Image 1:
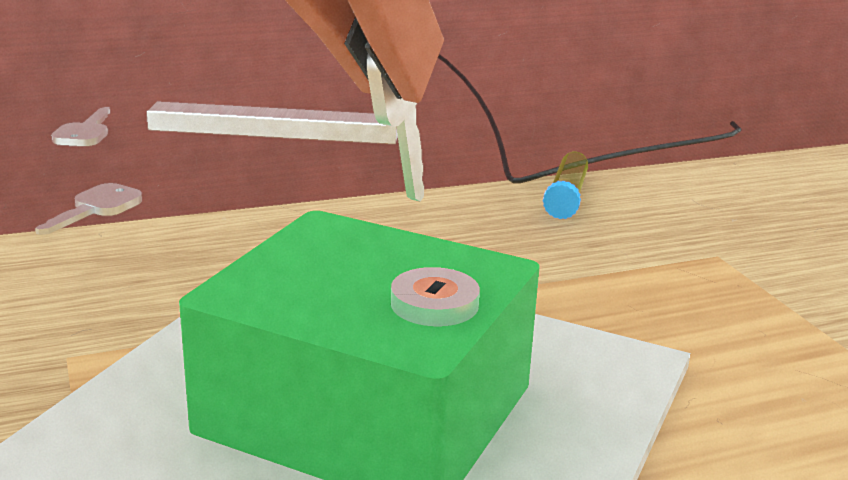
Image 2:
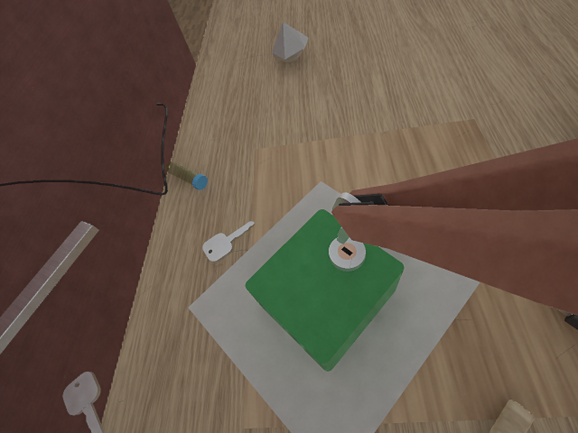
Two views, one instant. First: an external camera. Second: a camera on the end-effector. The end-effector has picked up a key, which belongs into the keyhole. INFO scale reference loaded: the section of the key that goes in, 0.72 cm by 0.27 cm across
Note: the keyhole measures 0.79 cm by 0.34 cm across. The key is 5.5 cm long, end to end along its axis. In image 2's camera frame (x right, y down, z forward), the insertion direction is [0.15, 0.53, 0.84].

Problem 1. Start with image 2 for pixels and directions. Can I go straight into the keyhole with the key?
Not yet. Swing the key's tail end 12 degrees left and 12 degrees away from the camera, pivoting on its lower end. Move the key 4.6 mm right and 5.0 mm away from the camera. Then push it straight in.
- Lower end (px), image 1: (417, 198)
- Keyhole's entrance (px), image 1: (435, 287)
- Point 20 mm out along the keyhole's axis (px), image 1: (438, 225)
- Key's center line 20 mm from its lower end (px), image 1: (409, 140)
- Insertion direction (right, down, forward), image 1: [-0.03, 0.90, 0.43]
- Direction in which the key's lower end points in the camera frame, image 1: [0.11, 0.76, 0.65]
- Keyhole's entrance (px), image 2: (347, 251)
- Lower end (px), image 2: (339, 240)
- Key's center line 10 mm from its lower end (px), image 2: (342, 235)
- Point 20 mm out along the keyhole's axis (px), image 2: (346, 238)
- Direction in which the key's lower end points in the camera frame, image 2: [-0.05, 0.34, 0.94]
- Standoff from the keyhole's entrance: 26.7 mm
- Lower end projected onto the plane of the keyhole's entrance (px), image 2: (340, 257)
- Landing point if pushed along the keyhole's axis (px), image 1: (414, 281)
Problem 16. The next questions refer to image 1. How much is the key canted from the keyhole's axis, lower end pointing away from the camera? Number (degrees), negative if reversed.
15
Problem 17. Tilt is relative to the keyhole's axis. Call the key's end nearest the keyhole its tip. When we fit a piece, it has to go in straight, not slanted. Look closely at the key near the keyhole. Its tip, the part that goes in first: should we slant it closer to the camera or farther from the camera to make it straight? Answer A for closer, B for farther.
A
